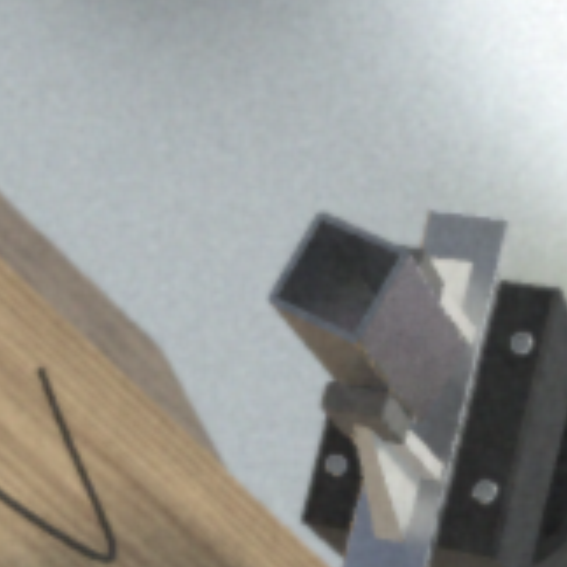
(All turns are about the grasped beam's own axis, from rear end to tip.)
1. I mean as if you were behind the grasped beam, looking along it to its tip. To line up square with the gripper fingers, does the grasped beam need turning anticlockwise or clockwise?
clockwise
